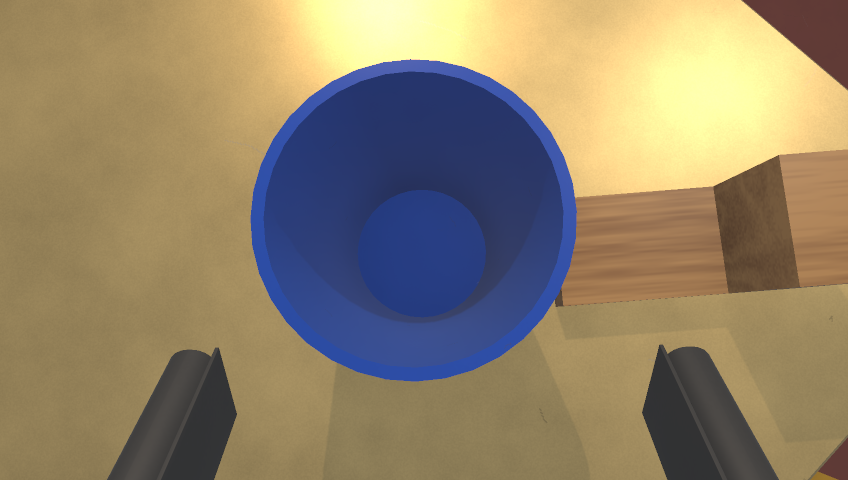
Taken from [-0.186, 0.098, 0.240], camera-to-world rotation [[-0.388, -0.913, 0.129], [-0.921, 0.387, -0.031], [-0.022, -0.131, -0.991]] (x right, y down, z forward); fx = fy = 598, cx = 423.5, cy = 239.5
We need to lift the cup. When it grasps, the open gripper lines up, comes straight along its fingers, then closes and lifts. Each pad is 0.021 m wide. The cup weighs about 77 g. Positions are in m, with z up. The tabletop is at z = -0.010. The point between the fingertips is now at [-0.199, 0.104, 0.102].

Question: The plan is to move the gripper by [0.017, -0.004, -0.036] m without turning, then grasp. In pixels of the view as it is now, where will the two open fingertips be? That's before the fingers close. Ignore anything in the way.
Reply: [261, 307] and [590, 305]

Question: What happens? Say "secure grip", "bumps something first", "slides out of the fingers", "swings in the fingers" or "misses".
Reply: secure grip

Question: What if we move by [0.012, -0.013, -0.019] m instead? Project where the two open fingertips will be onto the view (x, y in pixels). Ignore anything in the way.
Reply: [283, 313] and [649, 310]

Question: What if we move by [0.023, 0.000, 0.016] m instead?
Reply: [163, 283] and [627, 279]
